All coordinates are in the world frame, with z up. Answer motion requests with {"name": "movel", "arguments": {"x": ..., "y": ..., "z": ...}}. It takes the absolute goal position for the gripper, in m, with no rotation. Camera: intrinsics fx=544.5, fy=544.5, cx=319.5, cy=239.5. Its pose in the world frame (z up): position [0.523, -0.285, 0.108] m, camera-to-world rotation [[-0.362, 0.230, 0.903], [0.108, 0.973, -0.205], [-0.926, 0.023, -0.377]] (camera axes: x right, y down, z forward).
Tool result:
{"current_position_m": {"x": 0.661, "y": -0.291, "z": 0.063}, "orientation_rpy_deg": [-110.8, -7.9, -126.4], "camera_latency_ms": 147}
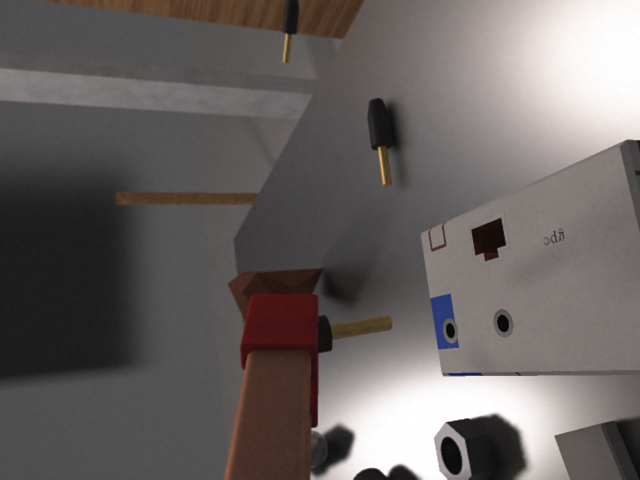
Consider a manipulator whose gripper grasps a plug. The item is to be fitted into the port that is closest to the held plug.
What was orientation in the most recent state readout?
[-110.8, -7.9, -126.4]
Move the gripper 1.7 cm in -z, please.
{"name": "movel", "arguments": {"x": 0.661, "y": -0.291, "z": 0.046}}
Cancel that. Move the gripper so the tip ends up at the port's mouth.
{"name": "movel", "arguments": {"x": 0.660, "y": -0.287, "z": 0.045}}
